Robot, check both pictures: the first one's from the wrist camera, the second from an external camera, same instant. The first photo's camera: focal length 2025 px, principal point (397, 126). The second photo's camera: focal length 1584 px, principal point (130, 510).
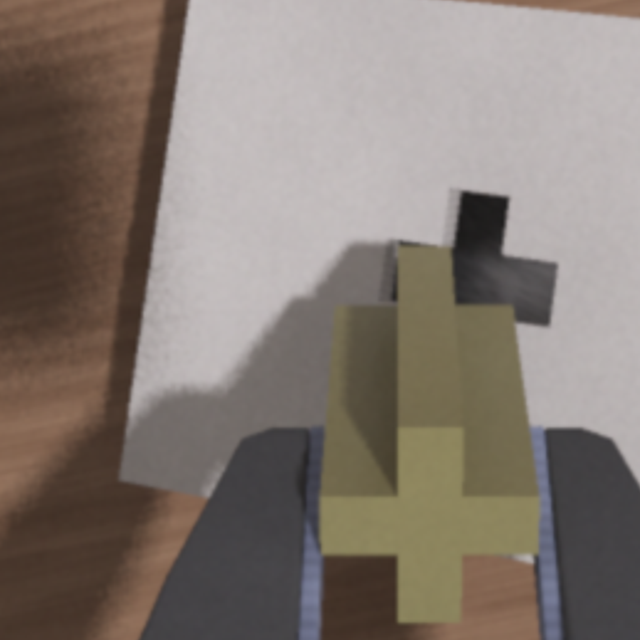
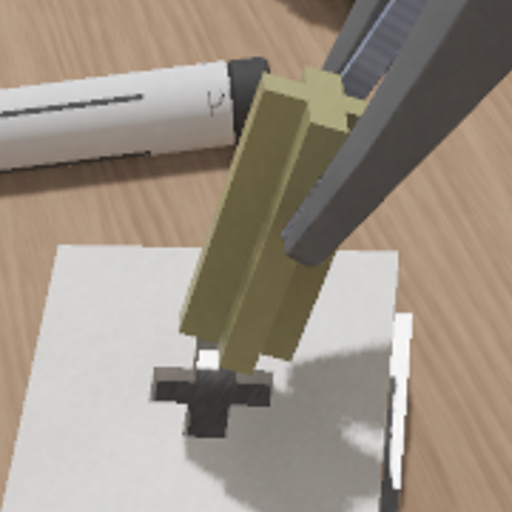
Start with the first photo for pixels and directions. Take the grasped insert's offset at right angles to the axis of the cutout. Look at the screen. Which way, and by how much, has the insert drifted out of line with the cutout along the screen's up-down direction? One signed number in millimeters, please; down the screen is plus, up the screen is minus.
+5 mm

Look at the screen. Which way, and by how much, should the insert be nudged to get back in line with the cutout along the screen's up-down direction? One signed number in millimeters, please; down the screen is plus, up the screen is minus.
-5 mm

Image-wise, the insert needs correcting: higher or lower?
Higher

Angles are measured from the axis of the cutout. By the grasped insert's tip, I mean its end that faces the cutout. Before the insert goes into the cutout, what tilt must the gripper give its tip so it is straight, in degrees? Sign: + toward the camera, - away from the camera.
+21°

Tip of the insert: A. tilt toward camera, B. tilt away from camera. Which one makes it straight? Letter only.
A

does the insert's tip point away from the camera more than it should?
yes

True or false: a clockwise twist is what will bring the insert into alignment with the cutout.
True

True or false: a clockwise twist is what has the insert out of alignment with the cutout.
False

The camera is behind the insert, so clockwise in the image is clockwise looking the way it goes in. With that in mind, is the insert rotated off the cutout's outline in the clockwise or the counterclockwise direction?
It's rotated off in the counterclockwise direction.

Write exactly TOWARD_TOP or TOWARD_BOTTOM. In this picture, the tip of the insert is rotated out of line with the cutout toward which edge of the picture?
TOWARD_TOP

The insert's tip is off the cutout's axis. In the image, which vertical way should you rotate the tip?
Down

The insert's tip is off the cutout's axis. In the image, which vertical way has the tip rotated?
Up
